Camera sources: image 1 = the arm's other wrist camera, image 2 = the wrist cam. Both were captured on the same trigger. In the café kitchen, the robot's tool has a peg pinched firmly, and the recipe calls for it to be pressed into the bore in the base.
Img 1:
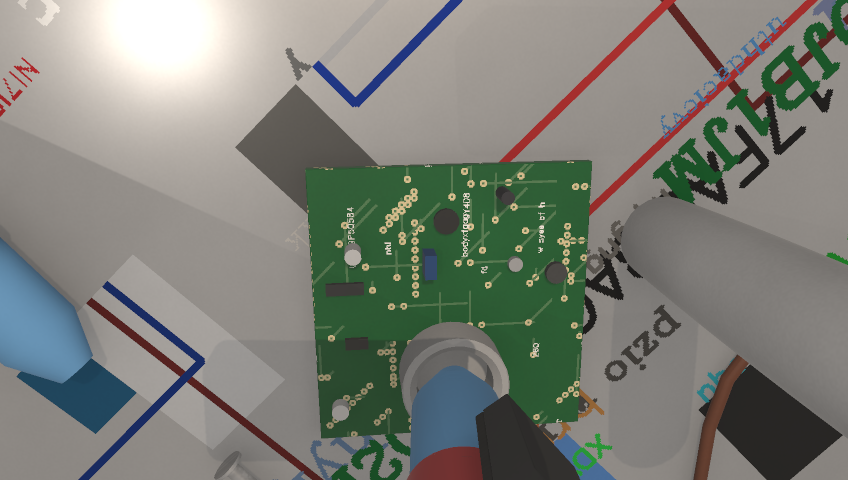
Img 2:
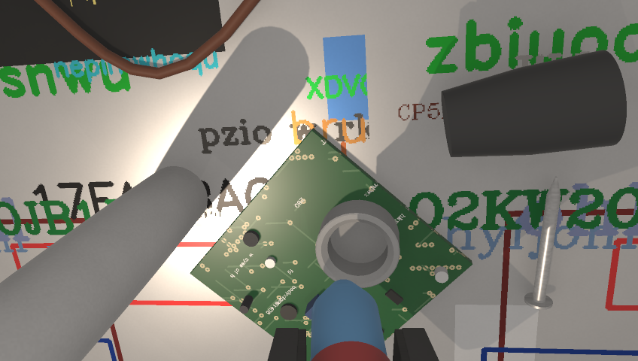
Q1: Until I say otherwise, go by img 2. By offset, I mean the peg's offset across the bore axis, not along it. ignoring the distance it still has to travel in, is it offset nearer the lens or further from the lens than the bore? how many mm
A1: further from the lens, 8.6 mm
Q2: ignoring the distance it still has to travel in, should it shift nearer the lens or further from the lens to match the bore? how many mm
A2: nearer the lens, 8.6 mm
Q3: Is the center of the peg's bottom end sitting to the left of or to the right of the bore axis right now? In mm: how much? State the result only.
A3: Left, 2.6 mm
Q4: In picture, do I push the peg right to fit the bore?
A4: Yes
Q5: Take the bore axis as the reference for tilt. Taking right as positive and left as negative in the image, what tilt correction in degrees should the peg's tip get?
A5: 8°
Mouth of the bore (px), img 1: (456, 389)
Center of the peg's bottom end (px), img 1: (453, 382)
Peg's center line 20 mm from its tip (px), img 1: (457, 432)
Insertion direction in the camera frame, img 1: [-0.10, -0.26, 0.96]
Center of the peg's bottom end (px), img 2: (343, 292)
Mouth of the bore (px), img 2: (357, 252)
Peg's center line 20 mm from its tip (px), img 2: (346, 330)
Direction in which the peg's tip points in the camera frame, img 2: [0.00, -0.35, 0.94]
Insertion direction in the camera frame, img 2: [0.13, -0.34, 0.93]
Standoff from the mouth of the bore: 12.5 mm
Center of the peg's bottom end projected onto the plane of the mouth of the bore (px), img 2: (346, 272)
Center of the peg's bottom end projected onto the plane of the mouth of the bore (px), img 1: (447, 360)
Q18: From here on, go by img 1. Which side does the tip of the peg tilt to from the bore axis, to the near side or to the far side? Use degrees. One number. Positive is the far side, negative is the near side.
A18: -3
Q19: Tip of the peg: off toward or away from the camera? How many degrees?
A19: Toward, 3°
